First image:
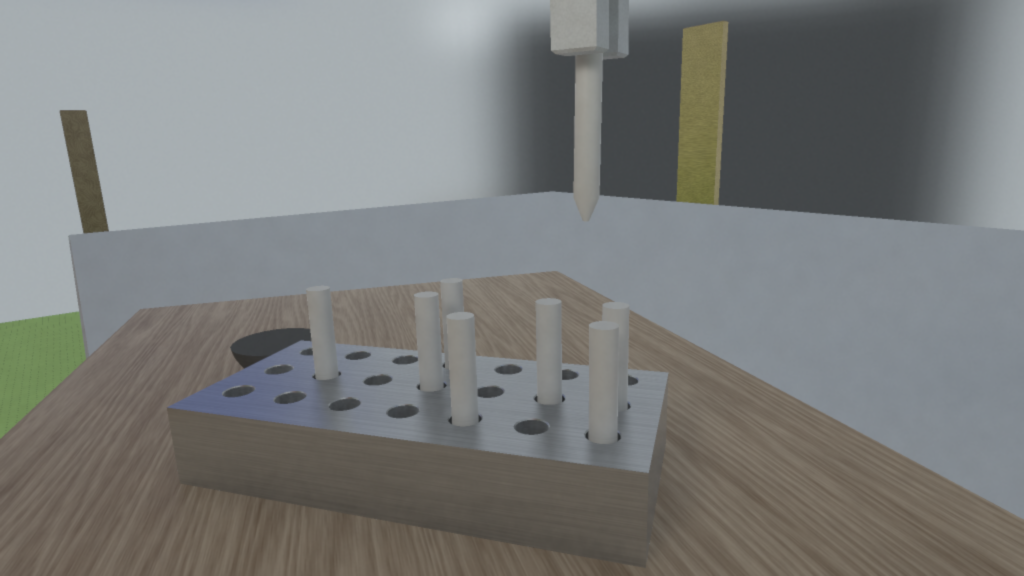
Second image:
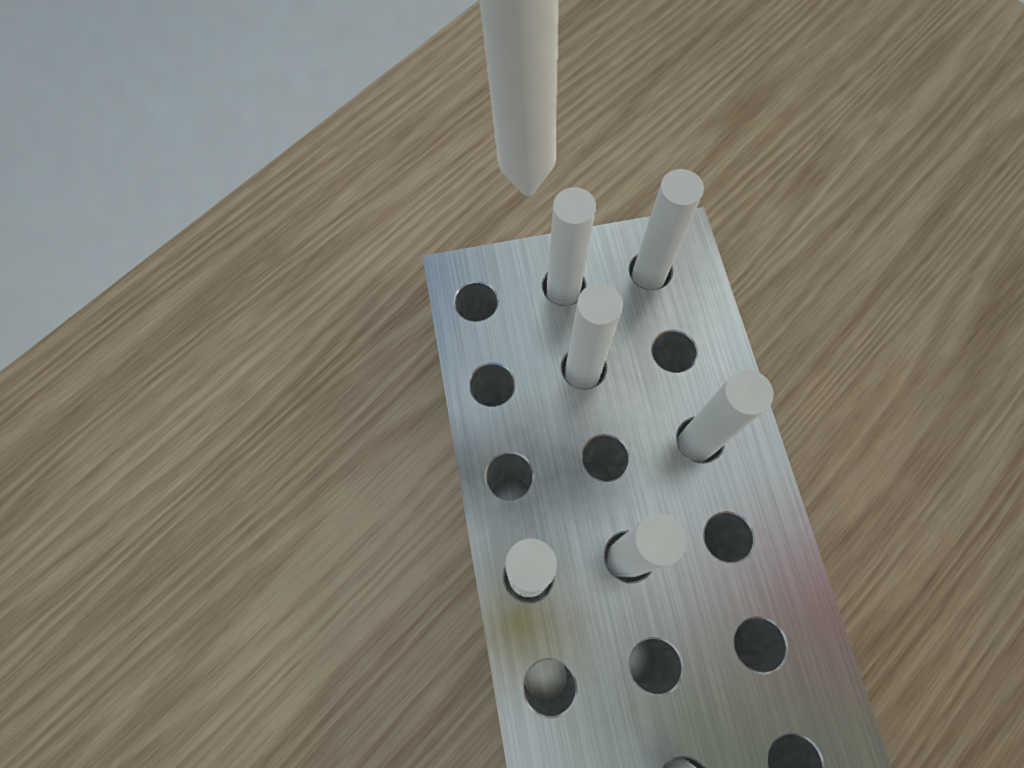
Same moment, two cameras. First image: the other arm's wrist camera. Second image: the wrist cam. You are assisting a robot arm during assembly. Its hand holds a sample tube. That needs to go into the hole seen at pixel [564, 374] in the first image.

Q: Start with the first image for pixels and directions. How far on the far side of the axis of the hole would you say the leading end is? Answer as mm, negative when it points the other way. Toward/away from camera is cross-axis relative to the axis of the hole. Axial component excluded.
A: -14

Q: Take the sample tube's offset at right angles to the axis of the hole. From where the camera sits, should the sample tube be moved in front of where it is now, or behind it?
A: behind

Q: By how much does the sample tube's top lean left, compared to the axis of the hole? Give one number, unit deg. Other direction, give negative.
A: -1

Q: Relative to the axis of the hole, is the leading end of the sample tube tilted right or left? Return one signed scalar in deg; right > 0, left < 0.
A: -1

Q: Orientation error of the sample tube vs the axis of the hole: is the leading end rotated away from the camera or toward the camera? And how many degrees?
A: Toward, 2°

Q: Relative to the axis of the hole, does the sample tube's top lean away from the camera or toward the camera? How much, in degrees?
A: Away, 2°
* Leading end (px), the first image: [585, 221]
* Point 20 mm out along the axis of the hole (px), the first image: [564, 329]
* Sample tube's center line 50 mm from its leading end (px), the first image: [588, 82]
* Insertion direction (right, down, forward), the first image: [0.02, 0.97, 0.24]
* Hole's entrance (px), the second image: [492, 384]
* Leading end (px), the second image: [528, 190]
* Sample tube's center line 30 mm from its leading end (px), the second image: [521, 57]
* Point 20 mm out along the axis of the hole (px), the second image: [488, 357]
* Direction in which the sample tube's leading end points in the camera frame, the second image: [0.06, 0.33, 0.94]
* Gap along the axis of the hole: 68 mm
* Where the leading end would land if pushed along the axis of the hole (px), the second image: [525, 338]
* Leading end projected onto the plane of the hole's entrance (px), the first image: [585, 387]

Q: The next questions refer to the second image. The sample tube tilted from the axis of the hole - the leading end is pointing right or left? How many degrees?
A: Right, 2°

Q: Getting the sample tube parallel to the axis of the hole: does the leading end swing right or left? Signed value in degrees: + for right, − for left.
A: -2
